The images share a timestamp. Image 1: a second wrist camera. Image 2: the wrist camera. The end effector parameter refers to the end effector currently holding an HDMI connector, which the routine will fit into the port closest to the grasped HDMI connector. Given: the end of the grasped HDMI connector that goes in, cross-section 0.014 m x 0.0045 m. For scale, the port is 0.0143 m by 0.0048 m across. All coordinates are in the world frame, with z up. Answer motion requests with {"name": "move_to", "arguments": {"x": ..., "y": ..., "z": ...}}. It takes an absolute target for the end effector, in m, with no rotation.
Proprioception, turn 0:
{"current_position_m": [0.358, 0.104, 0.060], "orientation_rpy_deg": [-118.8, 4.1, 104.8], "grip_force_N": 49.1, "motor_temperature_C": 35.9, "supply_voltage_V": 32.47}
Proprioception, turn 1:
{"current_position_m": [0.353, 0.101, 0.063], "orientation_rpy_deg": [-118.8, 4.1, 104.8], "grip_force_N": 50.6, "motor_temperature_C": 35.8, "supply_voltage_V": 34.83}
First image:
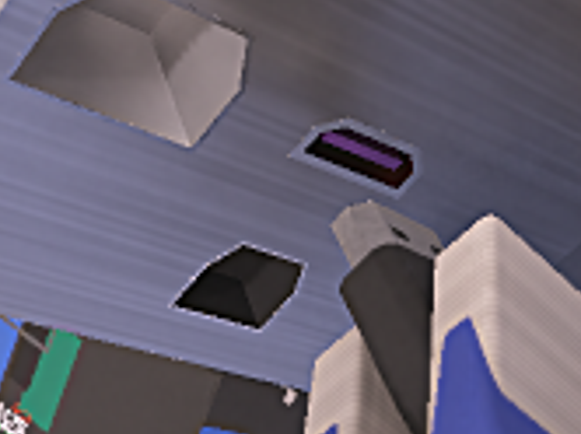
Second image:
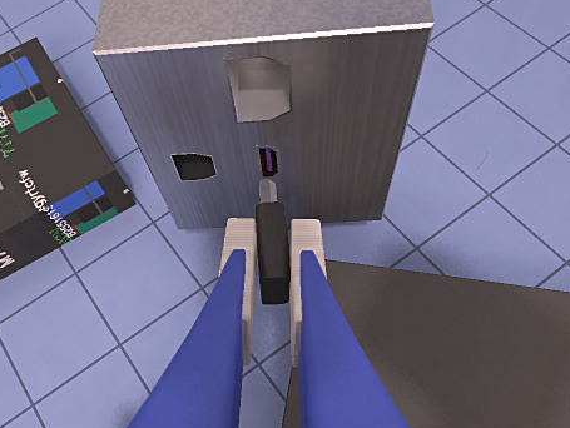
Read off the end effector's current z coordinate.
0.063
